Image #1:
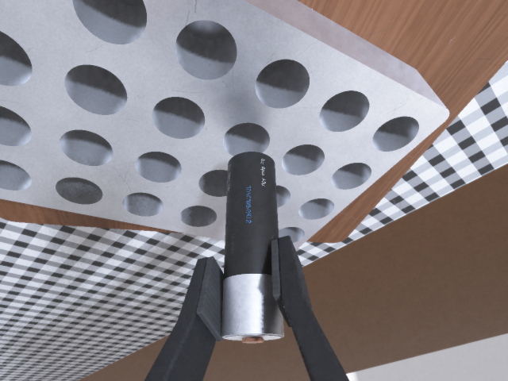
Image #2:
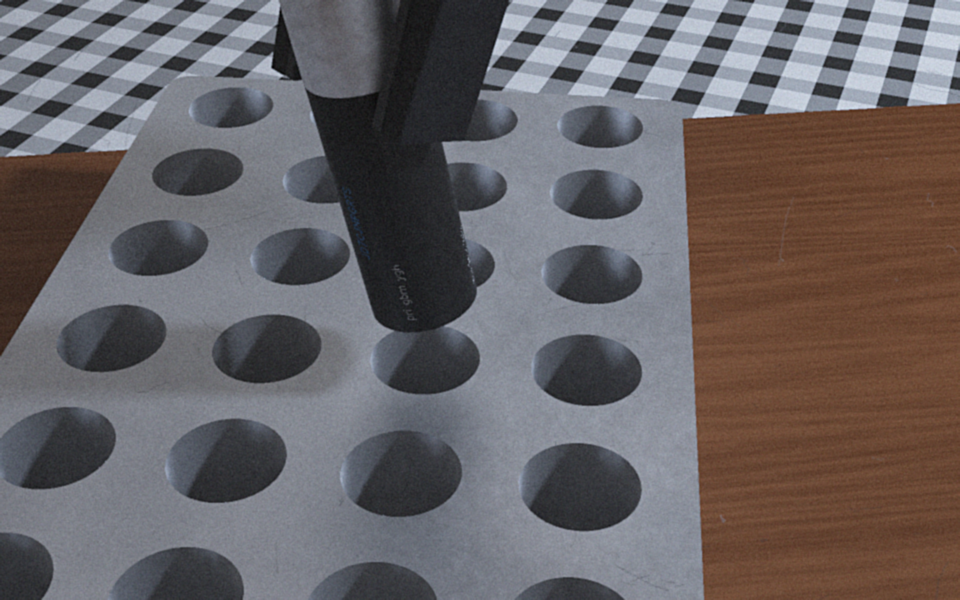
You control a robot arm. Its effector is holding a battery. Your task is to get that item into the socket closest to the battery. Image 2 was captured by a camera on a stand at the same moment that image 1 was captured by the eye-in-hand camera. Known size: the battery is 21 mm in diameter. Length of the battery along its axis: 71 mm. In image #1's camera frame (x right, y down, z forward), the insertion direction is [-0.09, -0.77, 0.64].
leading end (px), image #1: (251,165)
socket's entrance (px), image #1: (246,141)
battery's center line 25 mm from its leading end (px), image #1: (251,216)
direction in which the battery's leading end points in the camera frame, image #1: [-0.01, -0.87, 0.50]
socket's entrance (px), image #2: (425,358)
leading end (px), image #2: (424,300)
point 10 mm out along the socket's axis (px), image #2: (424,319)
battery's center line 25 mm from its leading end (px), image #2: (396,193)
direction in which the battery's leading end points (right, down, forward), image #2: [0.19, 0.79, 0.59]
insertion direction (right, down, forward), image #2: [0.00, 0.80, 0.61]
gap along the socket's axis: 15.7 mm
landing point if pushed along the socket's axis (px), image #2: (426,361)
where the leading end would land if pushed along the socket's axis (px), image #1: (248,141)

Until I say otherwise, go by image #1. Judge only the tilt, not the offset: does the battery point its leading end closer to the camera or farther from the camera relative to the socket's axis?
closer
